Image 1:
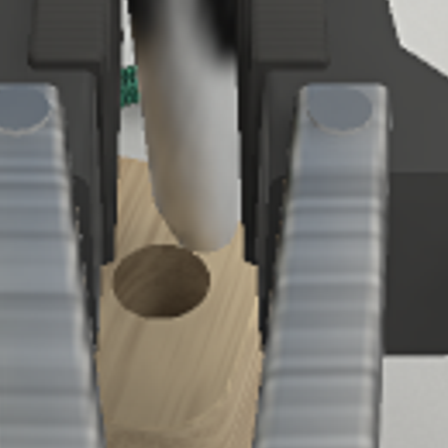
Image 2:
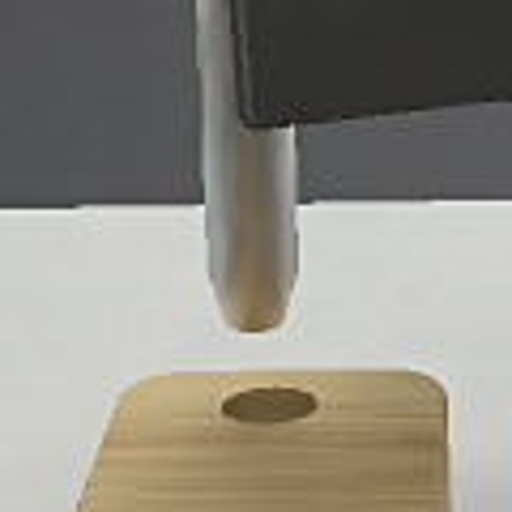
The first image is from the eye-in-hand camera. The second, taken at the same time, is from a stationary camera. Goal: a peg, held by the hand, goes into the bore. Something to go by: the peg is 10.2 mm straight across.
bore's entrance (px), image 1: [161, 281]
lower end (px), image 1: [204, 229]
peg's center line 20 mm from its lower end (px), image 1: [191, 97]
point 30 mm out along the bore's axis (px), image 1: [149, 84]
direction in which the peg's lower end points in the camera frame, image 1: [0.08, 0.77, 0.64]
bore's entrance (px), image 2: [269, 405]
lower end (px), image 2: [254, 321]
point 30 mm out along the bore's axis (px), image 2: [254, 146]
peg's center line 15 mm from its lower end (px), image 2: [250, 195]
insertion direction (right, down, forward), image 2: [0.07, 0.95, 0.30]
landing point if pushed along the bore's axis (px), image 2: [258, 389]
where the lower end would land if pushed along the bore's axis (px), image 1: [206, 278]
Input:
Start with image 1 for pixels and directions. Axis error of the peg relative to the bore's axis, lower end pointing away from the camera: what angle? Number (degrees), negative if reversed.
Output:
1.0
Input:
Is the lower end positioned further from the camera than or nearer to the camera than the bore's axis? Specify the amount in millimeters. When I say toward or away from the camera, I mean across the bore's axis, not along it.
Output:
0.1 mm further
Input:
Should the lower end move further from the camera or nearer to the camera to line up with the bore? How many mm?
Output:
0.1 mm nearer
